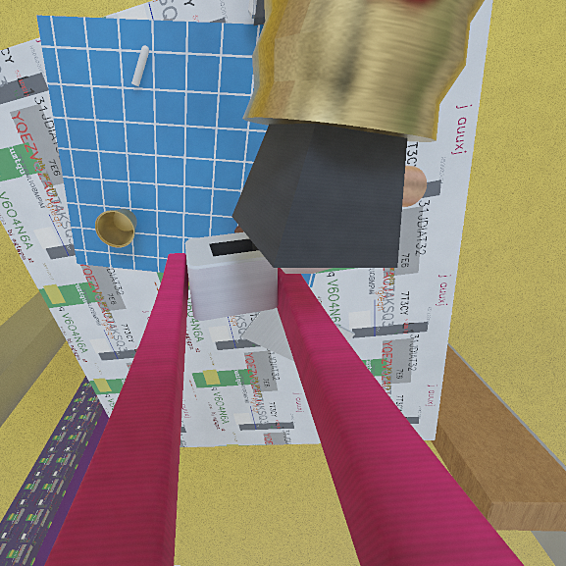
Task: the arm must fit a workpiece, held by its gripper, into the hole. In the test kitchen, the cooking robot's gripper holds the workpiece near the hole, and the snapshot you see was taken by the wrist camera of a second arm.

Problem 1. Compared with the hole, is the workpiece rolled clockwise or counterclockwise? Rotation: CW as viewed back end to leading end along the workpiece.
Counterclockwise

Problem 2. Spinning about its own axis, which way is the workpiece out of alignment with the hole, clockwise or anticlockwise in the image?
It's out anticlockwise.

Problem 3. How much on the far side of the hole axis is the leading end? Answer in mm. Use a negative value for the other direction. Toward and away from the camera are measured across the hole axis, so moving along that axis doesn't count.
-28.9

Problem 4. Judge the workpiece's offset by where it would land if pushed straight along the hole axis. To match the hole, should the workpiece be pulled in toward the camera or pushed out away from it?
Pushed out

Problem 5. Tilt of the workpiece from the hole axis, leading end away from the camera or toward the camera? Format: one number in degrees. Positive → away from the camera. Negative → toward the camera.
0.4
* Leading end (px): (294, 268)
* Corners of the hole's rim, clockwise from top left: (208, 243), (252, 238), (261, 250), (213, 256)
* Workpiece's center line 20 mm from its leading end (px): (317, 176)
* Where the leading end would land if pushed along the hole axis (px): (293, 298)
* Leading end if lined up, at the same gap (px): (232, 226)
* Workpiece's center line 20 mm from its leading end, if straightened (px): (295, 175)
